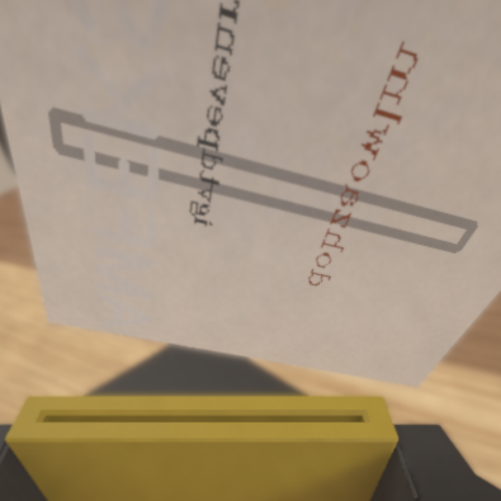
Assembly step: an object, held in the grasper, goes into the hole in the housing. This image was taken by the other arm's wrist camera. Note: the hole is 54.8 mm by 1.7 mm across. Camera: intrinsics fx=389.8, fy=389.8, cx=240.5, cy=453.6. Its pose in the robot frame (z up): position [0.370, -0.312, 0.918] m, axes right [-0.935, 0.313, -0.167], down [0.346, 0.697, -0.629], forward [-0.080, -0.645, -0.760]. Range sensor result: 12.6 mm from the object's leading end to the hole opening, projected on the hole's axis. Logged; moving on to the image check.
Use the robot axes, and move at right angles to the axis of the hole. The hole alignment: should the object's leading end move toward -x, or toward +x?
+x
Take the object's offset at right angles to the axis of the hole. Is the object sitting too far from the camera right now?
No
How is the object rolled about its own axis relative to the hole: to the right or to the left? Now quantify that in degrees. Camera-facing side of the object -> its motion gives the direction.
0°
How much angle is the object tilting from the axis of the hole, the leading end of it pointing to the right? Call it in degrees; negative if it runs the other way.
-12
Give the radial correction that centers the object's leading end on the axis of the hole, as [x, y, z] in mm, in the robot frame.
[6.8, -2.9, 1.2]
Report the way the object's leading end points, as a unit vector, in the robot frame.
[0.33, -0.21, -0.92]
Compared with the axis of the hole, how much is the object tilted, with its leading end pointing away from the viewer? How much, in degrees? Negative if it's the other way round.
7
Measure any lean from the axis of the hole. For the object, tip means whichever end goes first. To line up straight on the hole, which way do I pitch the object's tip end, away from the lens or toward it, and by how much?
Toward the lens, 7°
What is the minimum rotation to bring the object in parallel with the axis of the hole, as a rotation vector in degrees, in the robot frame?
[9, 10, 1]
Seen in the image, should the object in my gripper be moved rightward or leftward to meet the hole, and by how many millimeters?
Leftward, 7 mm
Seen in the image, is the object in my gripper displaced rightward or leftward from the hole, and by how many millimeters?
Rightward, 7 mm
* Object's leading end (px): x=248, y=356
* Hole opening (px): x=203, y=415
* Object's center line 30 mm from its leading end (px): x=334, y=83
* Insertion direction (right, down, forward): [0.00, 0.64, 0.77]
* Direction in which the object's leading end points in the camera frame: [-0.22, 0.54, 0.81]
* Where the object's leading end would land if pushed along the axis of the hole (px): x=247, y=418
